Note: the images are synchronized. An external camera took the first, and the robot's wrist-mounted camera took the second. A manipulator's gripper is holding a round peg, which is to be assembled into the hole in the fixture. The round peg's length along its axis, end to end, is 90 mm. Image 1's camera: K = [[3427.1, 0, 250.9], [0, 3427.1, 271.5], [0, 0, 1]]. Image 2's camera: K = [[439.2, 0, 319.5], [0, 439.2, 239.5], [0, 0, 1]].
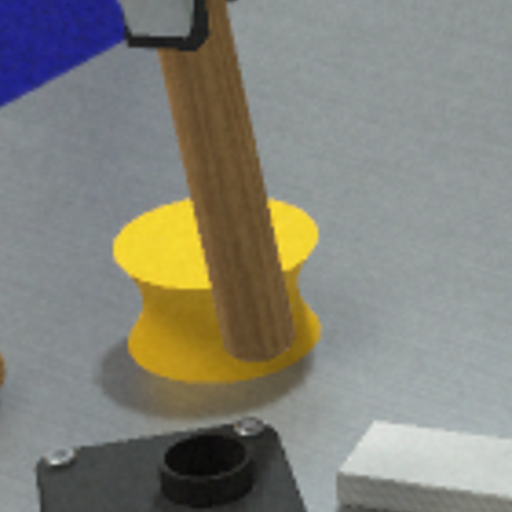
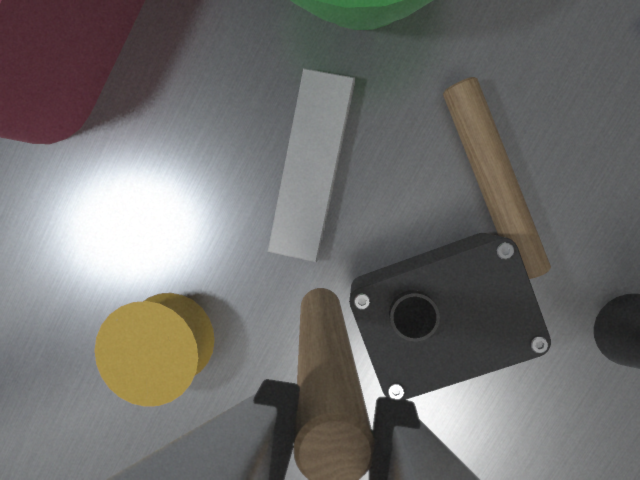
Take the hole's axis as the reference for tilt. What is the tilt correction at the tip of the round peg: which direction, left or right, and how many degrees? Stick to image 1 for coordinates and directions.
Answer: Left, 6°
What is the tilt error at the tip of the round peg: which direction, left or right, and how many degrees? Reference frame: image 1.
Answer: Right, 6°
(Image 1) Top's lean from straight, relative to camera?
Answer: 6° toward the camera.
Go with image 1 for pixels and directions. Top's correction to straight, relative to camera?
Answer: 6° away from the camera.
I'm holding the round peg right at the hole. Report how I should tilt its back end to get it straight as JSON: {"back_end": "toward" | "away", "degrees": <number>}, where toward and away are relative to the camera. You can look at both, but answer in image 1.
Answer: {"back_end": "away", "degrees": 6}
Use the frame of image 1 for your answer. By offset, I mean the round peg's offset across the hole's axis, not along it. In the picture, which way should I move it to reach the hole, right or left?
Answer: left
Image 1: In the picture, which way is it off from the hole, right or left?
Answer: right
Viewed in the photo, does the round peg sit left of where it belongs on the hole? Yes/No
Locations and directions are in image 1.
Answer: No
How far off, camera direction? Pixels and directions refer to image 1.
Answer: 34.3 mm too far from the camera.
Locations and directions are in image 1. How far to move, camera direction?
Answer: 34.3 mm toward the camera.
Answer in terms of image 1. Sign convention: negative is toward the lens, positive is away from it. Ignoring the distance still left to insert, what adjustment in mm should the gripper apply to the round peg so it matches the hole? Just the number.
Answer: -34.3
